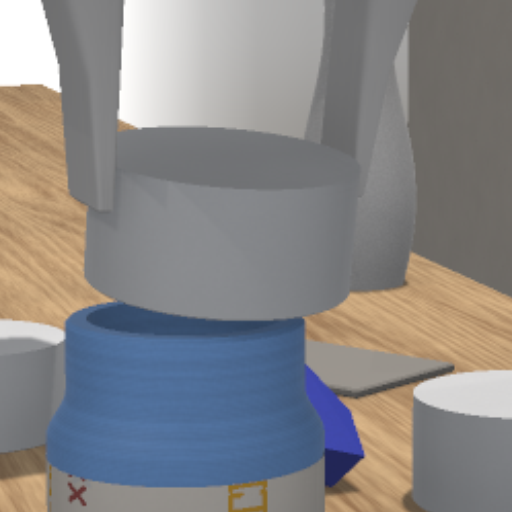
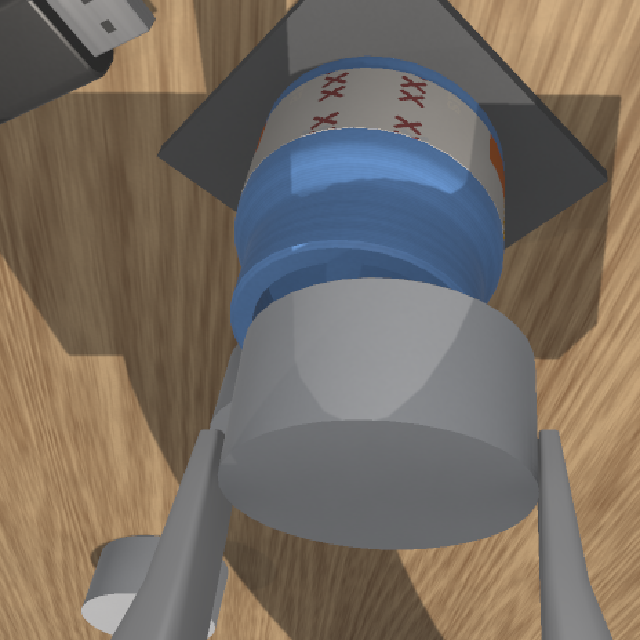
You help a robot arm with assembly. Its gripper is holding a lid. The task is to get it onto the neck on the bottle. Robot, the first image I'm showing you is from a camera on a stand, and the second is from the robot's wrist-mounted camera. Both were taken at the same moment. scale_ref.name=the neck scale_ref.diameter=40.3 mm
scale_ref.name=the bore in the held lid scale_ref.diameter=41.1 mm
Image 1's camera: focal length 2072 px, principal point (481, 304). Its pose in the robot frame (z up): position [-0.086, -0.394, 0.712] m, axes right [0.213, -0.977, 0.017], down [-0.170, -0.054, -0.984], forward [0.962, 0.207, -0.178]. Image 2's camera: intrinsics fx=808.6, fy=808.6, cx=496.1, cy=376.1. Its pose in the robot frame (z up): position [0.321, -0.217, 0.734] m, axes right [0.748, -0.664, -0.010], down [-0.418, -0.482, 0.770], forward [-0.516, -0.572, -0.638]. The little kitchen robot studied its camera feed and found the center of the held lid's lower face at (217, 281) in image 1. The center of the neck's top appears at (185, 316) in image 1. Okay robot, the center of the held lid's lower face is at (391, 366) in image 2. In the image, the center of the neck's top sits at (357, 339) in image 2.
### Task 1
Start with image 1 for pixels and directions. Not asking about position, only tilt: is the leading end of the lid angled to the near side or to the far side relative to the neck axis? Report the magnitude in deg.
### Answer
Far side, 7°
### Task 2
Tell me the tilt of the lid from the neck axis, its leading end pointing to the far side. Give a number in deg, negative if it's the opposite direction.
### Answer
7
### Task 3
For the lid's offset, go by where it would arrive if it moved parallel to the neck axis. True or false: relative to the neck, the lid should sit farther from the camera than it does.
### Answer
False
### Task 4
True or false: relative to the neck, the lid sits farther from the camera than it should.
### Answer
True
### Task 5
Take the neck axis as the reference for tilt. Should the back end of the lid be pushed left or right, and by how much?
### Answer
Left, 4°
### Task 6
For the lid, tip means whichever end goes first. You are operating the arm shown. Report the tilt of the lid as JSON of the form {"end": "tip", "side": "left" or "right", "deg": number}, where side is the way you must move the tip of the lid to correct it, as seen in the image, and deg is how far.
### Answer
{"end": "tip", "side": "right", "deg": 4}
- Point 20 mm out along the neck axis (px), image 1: (184, 198)
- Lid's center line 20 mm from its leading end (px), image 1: (226, 166)
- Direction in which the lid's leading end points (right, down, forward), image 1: [-0.11, 0.95, 0.28]
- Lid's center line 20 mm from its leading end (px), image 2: (382, 483)
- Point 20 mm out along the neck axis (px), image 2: (340, 440)
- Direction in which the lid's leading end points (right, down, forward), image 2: [0.00, -0.85, 0.53]
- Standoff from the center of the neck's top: 5.5 mm
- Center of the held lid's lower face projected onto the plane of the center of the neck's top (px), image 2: (395, 340)
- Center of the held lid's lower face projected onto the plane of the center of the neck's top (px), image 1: (218, 313)
